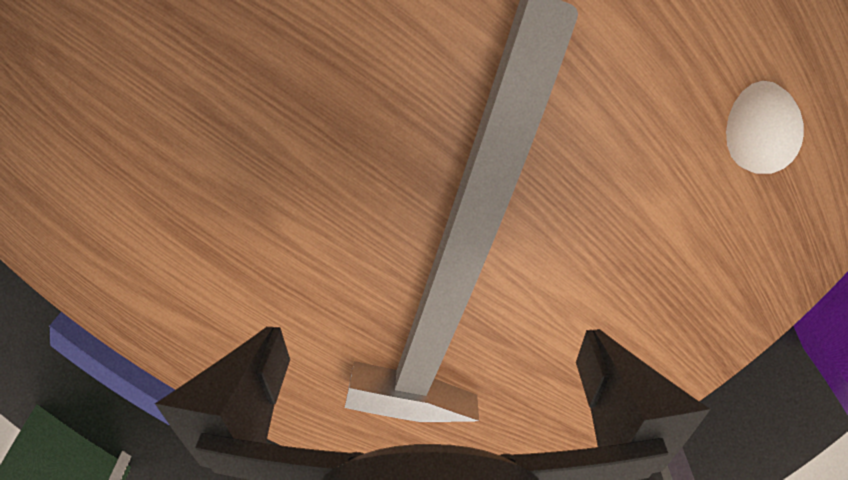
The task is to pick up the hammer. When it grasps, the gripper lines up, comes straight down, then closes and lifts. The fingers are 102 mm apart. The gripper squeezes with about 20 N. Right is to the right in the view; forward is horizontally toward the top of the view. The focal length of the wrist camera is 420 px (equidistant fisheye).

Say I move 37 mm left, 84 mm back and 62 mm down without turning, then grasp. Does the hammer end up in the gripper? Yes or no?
Yes

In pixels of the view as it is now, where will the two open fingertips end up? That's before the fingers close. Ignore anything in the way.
[284, 364] and [456, 370]
